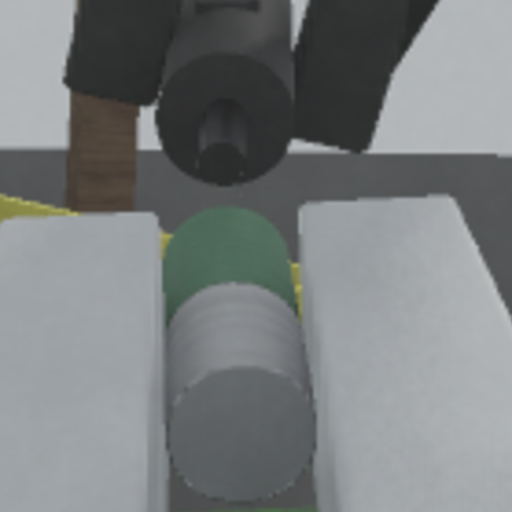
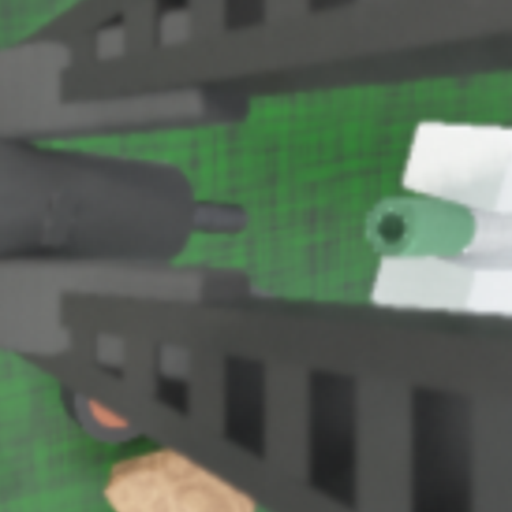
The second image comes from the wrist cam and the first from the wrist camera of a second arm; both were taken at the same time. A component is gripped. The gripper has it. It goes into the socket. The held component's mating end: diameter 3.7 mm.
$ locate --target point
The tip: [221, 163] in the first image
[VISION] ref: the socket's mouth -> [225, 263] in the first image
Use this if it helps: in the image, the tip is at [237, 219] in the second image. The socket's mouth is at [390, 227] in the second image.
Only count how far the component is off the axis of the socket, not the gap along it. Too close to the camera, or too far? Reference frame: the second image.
Too far.

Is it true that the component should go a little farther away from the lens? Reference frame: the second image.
No
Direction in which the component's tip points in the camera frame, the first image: [0.05, 0.24, -0.97]
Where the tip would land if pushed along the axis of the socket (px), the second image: [377, 219]
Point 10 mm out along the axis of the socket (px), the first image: [220, 209]
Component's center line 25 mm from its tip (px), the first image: [229, 77]
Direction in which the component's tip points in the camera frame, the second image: [0.85, 0.06, 0.53]
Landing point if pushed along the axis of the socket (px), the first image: [235, 295]
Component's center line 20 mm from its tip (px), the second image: [99, 207]
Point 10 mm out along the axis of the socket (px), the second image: [340, 228]

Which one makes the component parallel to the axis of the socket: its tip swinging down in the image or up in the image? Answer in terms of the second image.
Up

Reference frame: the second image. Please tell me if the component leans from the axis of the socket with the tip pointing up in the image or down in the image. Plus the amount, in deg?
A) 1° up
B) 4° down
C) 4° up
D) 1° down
B
